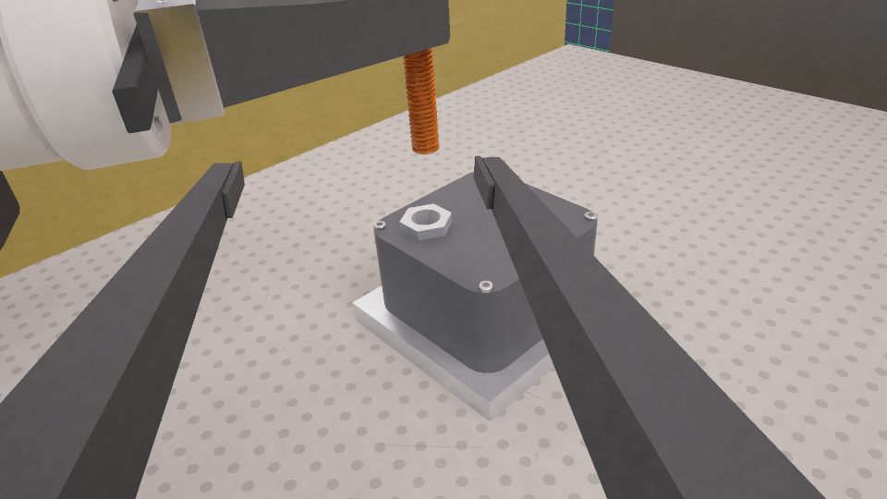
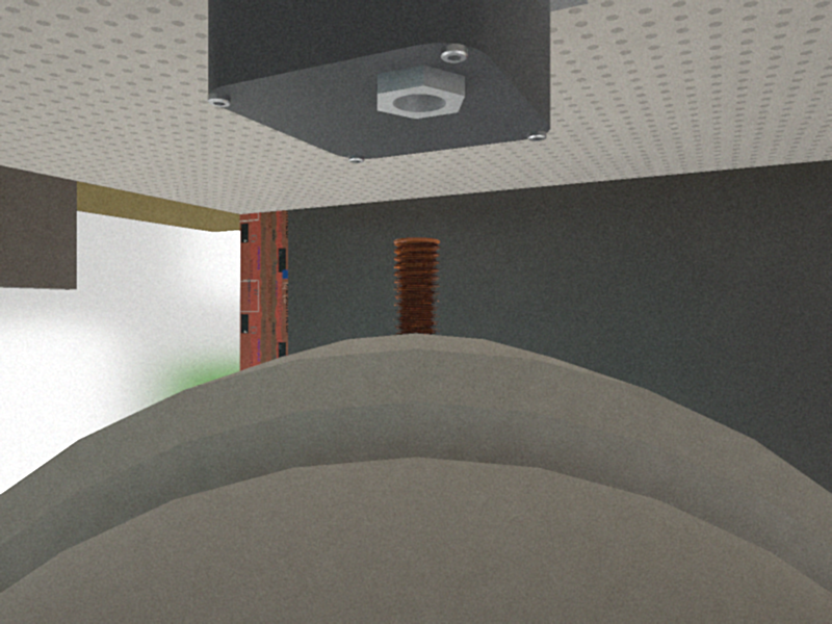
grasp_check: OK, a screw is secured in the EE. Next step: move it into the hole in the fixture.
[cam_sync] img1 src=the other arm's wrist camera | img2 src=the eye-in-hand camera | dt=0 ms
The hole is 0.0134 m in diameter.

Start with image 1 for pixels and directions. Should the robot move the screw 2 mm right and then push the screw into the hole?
Not yet. That move goes the wrong way. Shift the screw 2 mm left. Then slide it straight in.
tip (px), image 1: [425, 148]
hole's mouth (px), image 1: [425, 217]
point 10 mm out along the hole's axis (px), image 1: [424, 198]
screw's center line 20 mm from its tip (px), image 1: [421, 103]
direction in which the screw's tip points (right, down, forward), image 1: [0.06, 0.82, 0.57]
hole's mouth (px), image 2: [419, 103]
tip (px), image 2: [416, 240]
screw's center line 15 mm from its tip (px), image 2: [416, 299]
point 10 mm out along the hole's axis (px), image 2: [419, 143]
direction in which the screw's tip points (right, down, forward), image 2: [0.00, -1.00, 0.00]
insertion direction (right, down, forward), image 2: [0.00, -1.00, 0.00]
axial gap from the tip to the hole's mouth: 34 mm
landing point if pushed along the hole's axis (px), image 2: [416, 106]
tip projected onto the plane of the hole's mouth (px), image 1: [431, 216]
